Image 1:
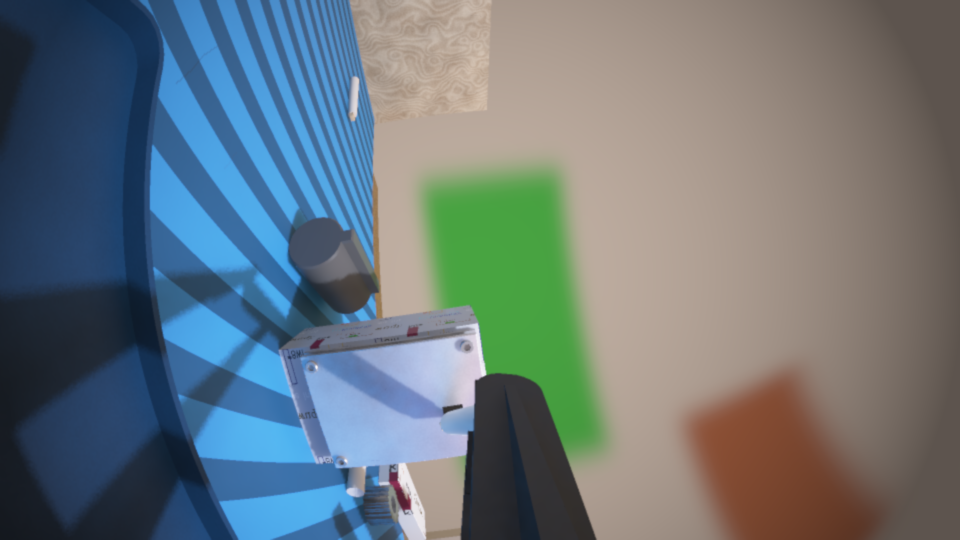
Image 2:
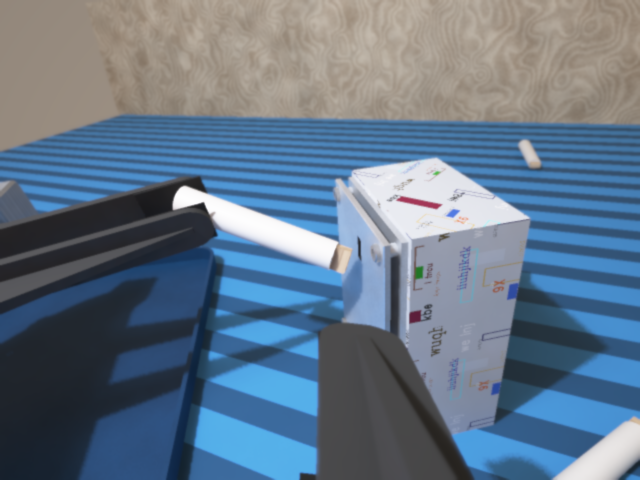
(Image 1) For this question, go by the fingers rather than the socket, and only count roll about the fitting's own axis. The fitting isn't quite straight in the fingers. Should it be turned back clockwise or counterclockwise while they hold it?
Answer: It should be turned back clockwise, 18 degrees.

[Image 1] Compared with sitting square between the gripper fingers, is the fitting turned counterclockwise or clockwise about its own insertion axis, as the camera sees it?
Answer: Counterclockwise

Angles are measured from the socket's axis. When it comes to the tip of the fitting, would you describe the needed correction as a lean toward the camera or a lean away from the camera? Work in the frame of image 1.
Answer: Toward

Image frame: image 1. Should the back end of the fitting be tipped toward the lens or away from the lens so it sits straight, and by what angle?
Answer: Away from the lens, 31°

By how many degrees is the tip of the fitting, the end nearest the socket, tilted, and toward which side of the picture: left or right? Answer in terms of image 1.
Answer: 14° to the left

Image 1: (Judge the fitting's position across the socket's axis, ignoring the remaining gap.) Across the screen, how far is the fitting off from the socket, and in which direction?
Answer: 2.4 mm to the left

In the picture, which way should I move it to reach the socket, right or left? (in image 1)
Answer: right

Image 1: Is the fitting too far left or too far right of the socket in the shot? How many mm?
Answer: Left, 2.4 mm

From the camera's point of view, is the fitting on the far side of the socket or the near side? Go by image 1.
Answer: The far side

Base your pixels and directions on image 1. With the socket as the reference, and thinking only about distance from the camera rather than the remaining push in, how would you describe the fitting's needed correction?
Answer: Closer to the camera

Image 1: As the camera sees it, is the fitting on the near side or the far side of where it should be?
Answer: the far side

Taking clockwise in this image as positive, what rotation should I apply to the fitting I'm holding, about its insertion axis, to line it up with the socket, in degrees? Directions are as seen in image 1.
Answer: +8°
